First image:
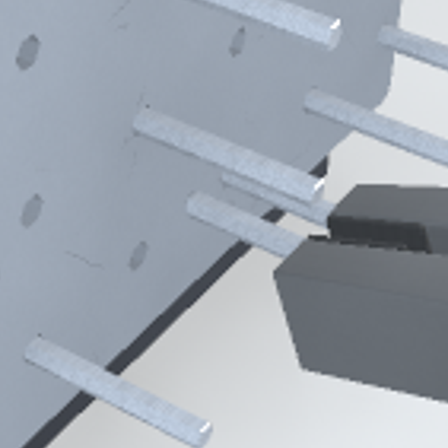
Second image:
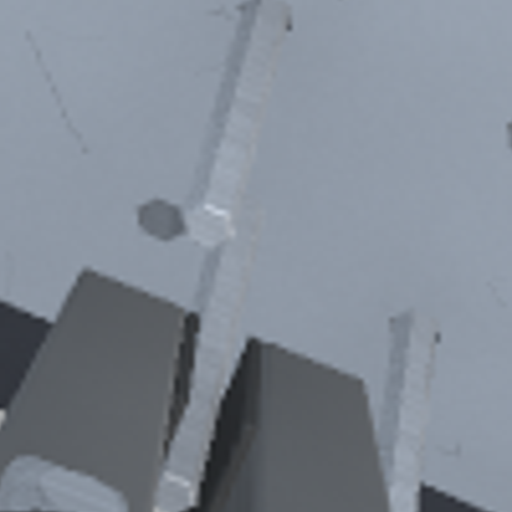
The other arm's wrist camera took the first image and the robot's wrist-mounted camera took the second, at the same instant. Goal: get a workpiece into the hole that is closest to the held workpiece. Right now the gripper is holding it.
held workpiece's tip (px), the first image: (190, 203)
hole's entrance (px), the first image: (138, 256)
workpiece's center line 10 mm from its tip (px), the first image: (253, 230)
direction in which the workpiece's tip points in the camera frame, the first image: [-0.81, -0.36, 0.47]
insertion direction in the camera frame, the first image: [-0.81, -0.36, 0.47]
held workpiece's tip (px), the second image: (242, 207)
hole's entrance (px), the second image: (161, 219)
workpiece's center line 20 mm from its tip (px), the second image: (197, 384)
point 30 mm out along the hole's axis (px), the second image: (78, 488)
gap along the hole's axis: 5.0 mm
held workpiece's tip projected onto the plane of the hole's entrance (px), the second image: (252, 169)
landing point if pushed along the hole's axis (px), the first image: (159, 189)
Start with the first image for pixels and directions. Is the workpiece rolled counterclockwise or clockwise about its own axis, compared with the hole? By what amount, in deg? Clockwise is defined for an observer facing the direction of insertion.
Unclear from this view: probably between 16 degrees clockwise and 14 degrees counterclockwise. A closer look or another angle would help.
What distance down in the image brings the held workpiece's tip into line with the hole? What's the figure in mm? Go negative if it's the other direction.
9.5
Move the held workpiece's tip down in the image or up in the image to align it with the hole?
down
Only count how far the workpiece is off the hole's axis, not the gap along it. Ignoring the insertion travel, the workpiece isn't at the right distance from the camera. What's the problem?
It's too close to the camera.
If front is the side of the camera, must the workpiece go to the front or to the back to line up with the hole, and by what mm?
To the back, 2.5 mm.
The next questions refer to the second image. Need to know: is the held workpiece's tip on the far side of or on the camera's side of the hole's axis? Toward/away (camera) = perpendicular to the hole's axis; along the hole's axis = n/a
camera's side
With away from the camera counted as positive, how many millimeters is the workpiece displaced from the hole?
-7.7 mm
